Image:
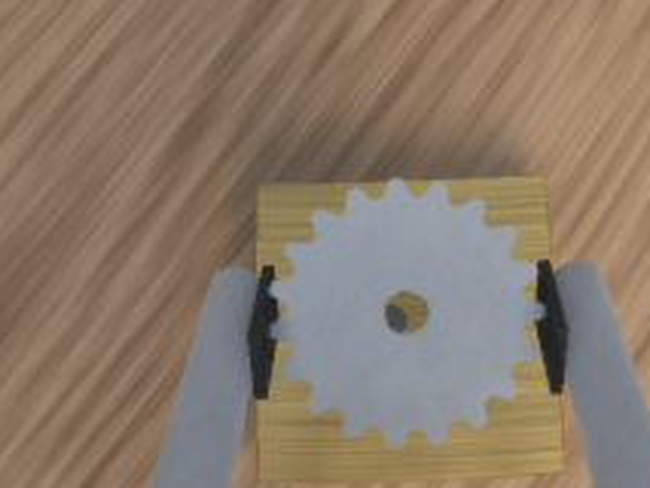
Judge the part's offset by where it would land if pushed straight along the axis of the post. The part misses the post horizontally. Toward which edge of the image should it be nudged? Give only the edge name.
left

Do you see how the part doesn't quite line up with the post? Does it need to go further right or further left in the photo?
It needs to go further left.
